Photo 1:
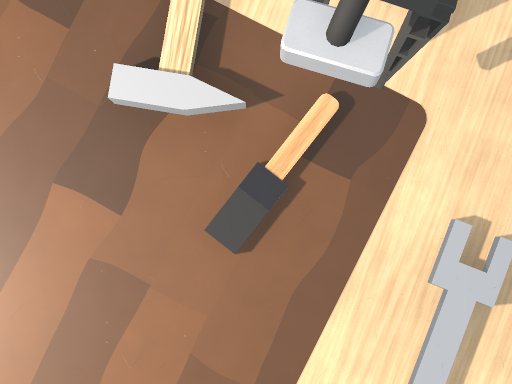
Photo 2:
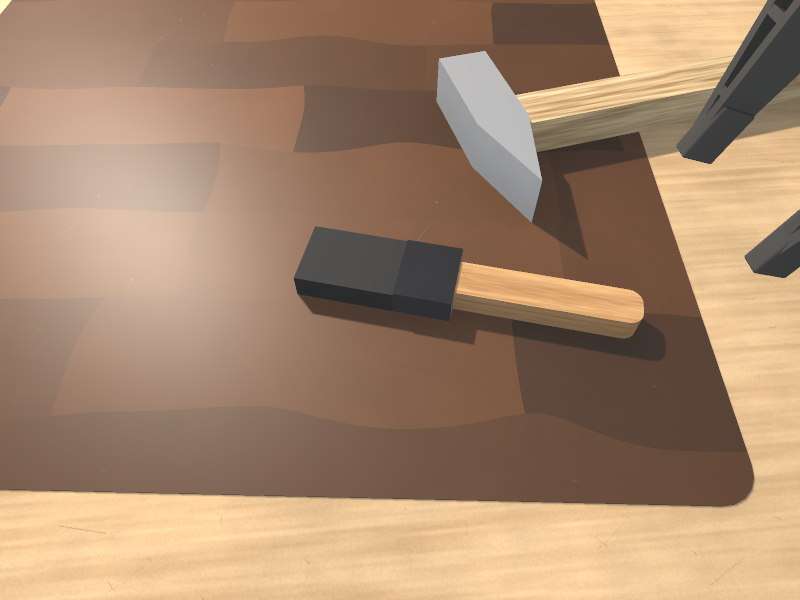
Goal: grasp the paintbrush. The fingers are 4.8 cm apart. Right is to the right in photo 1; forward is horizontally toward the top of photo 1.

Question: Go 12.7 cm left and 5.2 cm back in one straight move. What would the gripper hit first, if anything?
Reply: Nothing
